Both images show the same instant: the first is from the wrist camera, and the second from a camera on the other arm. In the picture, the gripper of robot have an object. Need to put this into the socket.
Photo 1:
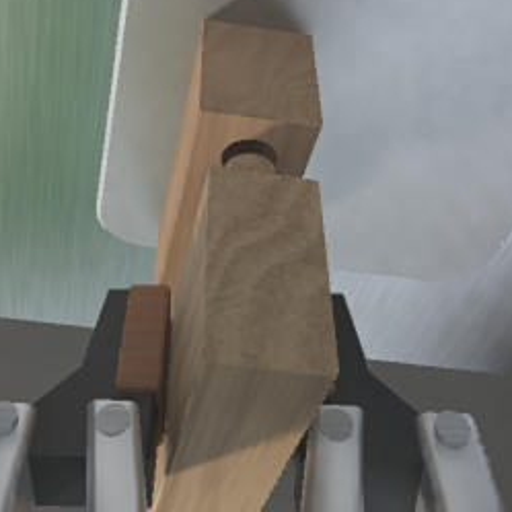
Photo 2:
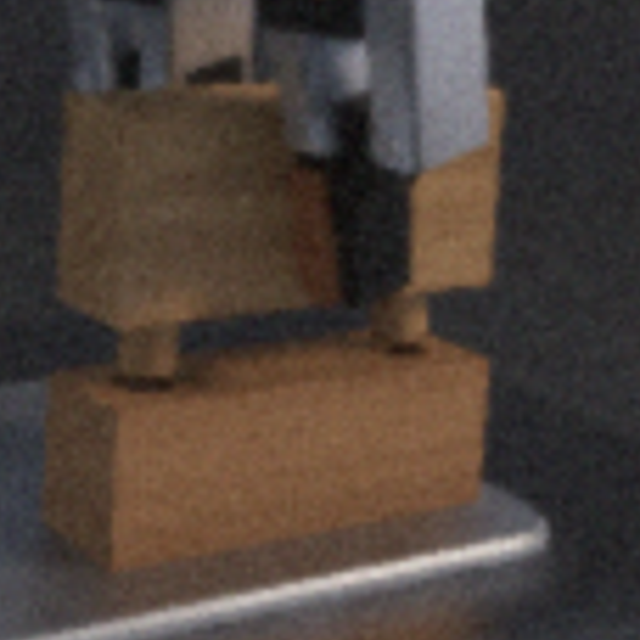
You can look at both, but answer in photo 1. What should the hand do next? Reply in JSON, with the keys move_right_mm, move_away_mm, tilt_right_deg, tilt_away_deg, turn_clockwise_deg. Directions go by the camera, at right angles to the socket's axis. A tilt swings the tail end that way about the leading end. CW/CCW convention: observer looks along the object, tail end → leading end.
{"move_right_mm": -0.1, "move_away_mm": -0.5, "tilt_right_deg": 0, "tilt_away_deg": 0, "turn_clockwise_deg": 0}
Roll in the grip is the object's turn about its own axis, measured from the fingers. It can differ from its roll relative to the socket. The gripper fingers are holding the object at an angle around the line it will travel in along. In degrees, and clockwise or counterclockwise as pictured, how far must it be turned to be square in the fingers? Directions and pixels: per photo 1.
10 degrees, counterclockwise
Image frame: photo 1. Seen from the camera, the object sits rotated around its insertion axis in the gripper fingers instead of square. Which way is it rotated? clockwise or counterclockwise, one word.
clockwise
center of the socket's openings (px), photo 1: (224, 237)
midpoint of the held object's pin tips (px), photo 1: (225, 245)
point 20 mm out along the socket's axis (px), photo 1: (223, 343)
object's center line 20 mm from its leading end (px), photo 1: (223, 354)
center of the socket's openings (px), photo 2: (274, 364)
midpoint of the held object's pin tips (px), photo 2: (277, 354)
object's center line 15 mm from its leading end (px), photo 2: (282, 251)
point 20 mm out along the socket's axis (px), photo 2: (282, 227)
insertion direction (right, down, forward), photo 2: [-0.04, 0.99, 0.15]
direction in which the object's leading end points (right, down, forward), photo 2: [-0.04, 0.99, 0.15]
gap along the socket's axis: 0.0015 m
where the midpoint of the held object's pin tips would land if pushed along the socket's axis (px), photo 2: (276, 364)
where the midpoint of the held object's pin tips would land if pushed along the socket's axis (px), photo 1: (225, 238)
